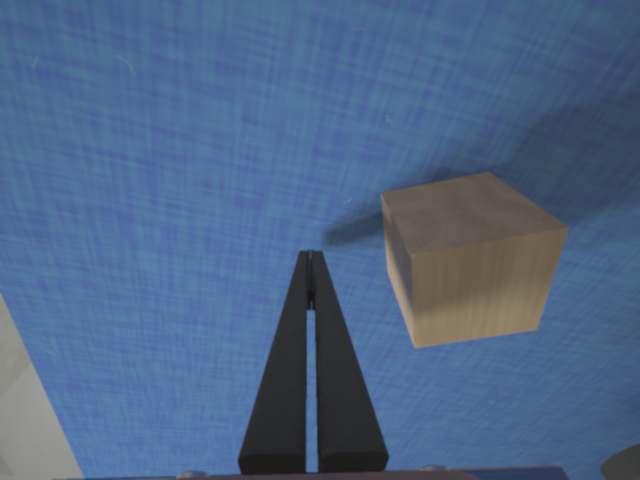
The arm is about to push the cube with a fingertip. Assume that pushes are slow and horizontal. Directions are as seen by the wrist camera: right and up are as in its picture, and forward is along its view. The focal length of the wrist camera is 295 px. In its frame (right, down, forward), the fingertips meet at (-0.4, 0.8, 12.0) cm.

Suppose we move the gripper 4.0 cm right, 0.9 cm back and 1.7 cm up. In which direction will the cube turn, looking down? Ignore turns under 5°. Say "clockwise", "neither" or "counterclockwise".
clockwise
